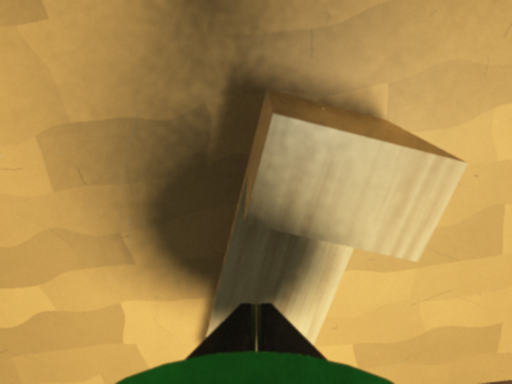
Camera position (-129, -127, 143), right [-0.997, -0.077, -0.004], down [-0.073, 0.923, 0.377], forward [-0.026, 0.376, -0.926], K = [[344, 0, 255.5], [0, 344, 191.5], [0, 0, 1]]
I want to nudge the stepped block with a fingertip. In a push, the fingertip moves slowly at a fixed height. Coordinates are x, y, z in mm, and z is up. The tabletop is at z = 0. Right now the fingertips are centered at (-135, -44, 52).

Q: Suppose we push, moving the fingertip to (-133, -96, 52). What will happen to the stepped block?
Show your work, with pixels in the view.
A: The push goes from (256, 318) to (263, 173).
In the view, it goes mostly up.
The center of mass is at (296, 234). Projected to the push's height, it's at (307, 284).
The push's line passes left of the center of mass.
Pushing up, left of the center of mass, turns it clockwise.
Answer: It slides, and turns clockwise by about 5° (seen from above).

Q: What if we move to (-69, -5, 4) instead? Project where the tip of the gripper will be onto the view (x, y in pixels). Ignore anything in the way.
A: (119, 304)

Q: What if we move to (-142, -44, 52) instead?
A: (276, 319)

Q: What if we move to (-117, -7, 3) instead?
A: (215, 305)

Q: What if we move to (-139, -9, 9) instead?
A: (259, 312)

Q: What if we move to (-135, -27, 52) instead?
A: (252, 357)

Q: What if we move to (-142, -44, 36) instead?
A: (274, 290)

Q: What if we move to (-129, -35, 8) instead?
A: (241, 267)

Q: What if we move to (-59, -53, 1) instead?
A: (91, 213)
